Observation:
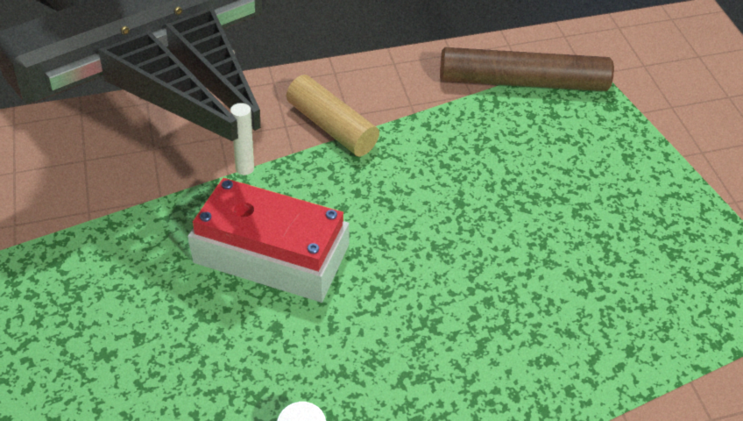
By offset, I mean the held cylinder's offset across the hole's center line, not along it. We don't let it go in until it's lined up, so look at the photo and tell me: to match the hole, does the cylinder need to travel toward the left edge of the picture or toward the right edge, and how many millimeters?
Toward the left edge, 2.1 mm

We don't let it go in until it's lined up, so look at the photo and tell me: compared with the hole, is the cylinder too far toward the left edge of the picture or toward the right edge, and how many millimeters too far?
Toward the right edge, 2.1 mm

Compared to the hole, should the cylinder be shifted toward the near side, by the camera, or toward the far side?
Toward the near side, 1.5 mm.
